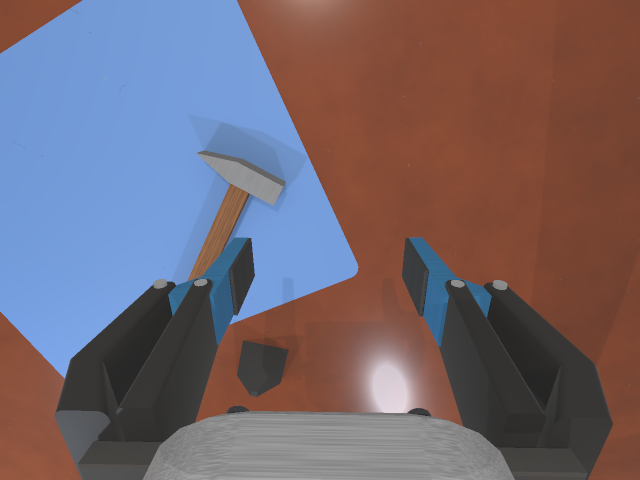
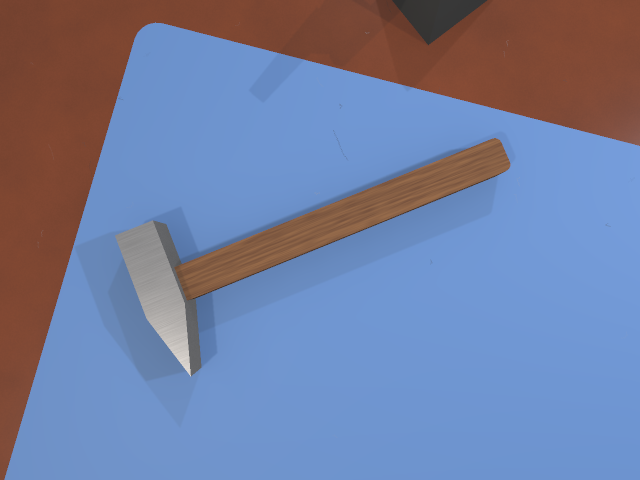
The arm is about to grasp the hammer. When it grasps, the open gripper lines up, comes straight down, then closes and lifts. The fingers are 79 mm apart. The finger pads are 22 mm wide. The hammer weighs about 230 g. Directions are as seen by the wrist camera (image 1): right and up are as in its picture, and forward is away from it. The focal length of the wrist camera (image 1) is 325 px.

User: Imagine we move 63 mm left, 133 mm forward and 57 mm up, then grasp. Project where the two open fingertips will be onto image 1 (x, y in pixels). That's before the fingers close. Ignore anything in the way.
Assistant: [215, 188] and [299, 188]

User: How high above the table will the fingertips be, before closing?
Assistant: 9 mm

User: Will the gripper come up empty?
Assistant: No
